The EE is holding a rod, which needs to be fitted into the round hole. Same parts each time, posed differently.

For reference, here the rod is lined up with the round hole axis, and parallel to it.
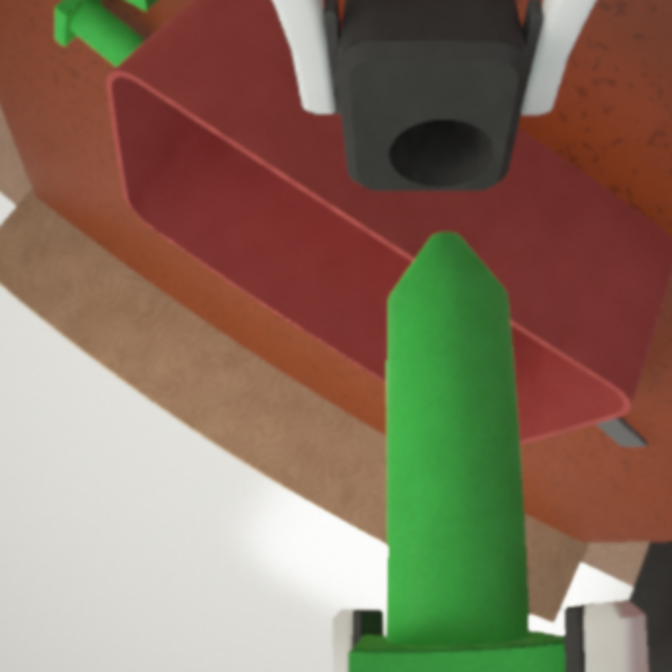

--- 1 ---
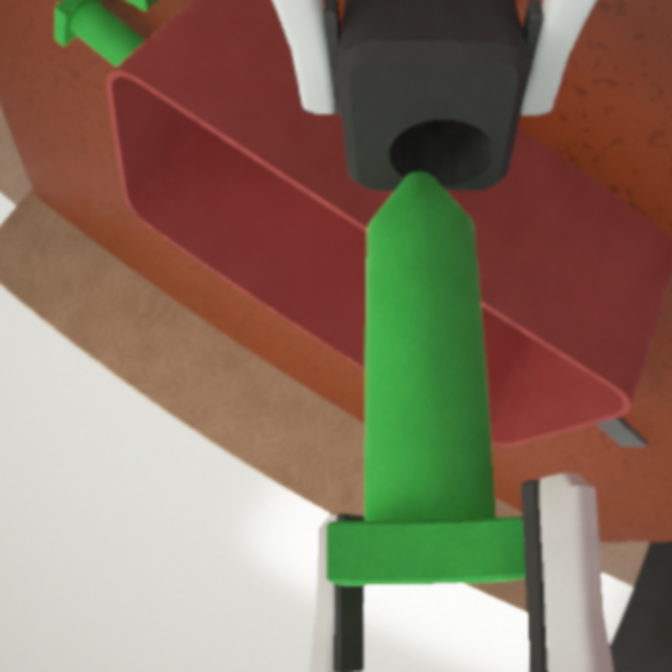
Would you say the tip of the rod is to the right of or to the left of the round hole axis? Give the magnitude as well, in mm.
left, 4.4 mm
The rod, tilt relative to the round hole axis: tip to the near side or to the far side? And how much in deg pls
0°
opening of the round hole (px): (441, 155)
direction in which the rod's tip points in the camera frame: [-0.02, -0.84, 0.55]

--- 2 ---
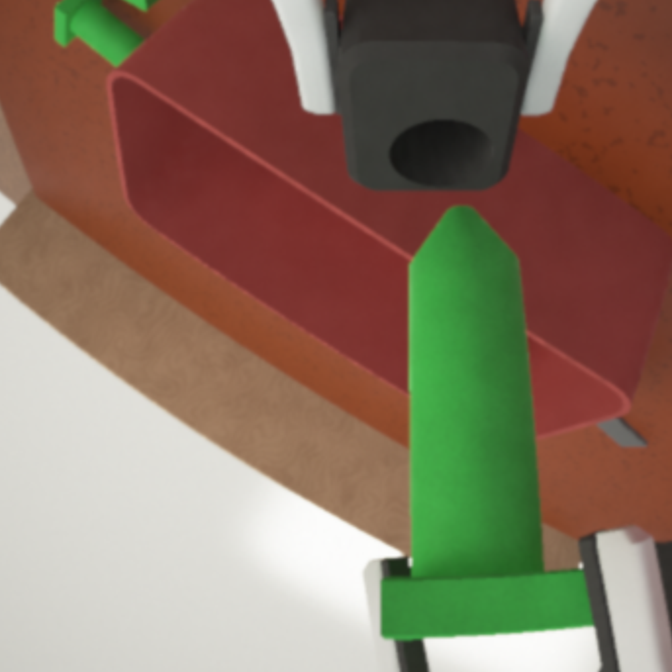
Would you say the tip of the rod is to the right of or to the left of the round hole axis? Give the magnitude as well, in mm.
right, 3.0 mm
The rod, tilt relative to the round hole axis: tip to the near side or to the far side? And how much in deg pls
0°
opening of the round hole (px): (441, 155)
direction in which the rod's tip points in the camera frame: [-0.01, -0.84, 0.55]

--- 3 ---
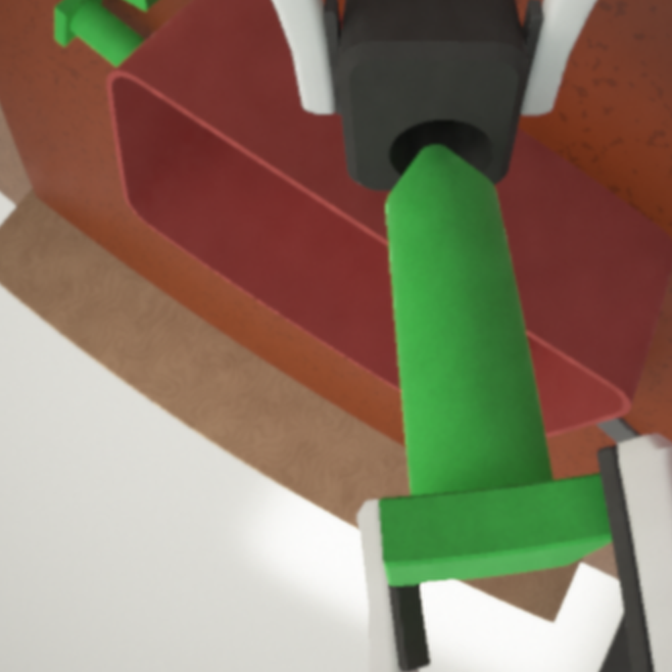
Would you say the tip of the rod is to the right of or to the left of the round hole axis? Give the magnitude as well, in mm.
left, 1.3 mm
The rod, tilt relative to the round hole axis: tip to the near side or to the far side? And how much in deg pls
far side, 3°
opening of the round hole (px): (441, 155)
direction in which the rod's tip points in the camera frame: [-0.08, -0.80, 0.60]

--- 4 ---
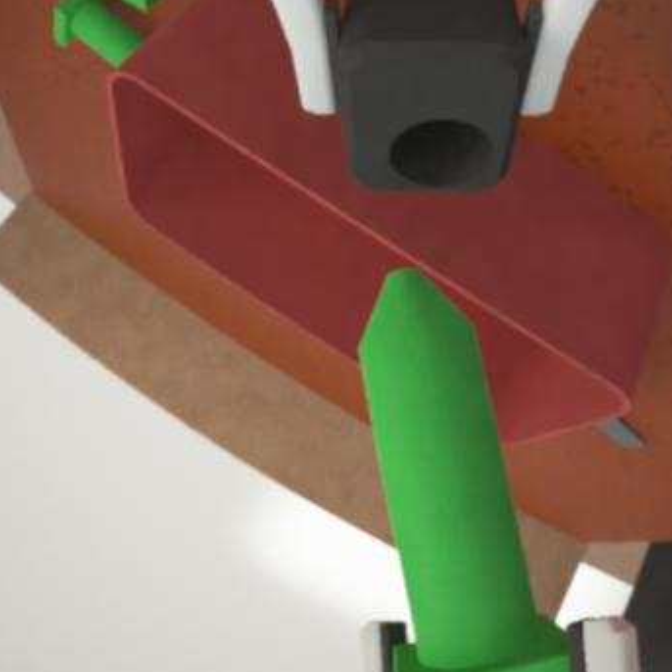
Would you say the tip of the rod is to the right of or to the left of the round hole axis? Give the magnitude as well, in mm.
left, 7.3 mm
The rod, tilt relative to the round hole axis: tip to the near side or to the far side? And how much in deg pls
near side, 10°
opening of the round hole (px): (441, 155)
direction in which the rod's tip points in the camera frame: [-0.19, -0.90, 0.39]

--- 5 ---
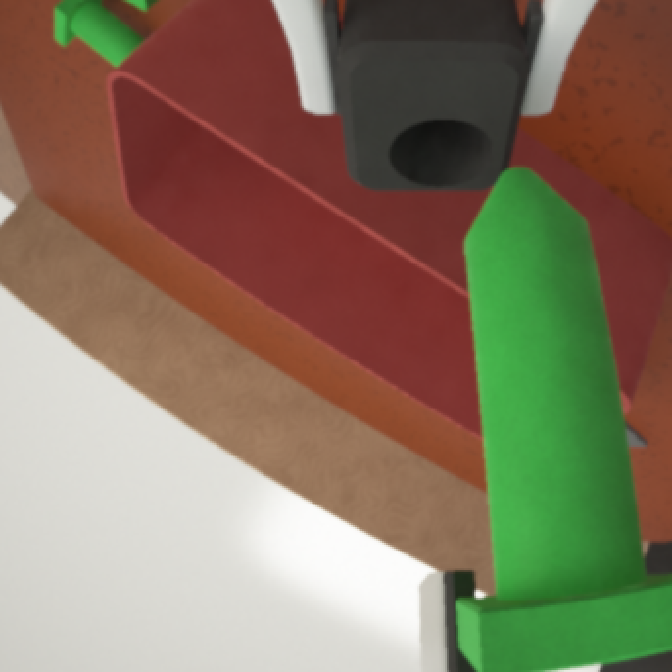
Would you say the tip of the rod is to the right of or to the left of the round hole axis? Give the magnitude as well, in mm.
right, 12.9 mm
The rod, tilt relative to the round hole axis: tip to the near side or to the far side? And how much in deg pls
near side, 3°
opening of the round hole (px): (441, 155)
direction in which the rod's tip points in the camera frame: [-0.05, -0.86, 0.51]

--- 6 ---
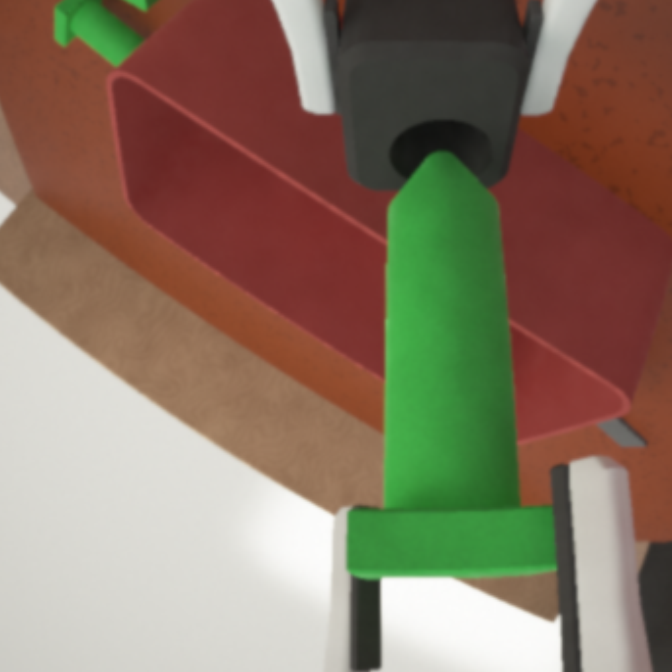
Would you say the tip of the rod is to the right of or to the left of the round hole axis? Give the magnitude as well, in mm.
0.0 mm
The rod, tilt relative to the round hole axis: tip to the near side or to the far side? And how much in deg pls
0°
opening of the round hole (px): (441, 155)
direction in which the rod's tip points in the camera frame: [0.00, -0.84, 0.54]
